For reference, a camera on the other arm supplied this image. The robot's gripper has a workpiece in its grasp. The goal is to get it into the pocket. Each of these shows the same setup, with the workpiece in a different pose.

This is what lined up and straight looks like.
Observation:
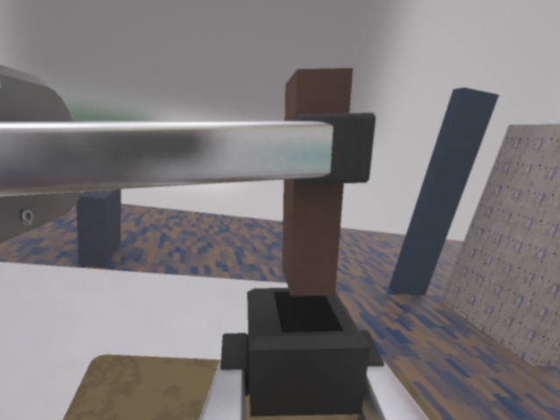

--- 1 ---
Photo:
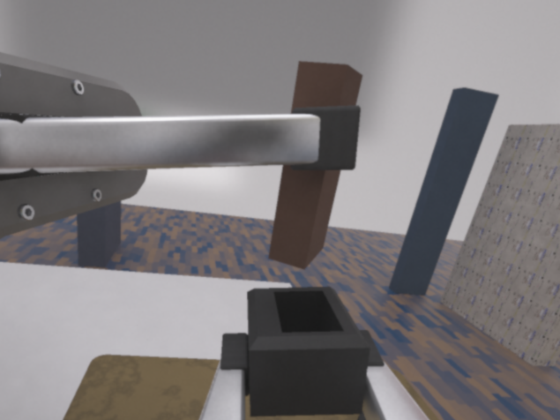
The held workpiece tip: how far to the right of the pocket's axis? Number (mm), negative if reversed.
-3

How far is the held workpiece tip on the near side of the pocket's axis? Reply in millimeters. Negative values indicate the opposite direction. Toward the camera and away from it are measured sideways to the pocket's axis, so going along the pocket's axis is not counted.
-13

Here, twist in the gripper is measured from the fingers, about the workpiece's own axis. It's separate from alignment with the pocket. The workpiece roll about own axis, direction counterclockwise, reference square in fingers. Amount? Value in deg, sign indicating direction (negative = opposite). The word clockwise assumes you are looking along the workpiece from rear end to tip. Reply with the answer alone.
-13

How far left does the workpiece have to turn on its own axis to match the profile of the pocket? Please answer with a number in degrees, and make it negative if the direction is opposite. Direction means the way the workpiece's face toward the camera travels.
-27

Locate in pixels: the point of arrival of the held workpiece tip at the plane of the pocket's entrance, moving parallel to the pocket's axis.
(296, 290)

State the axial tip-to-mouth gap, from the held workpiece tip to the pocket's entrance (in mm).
13 mm
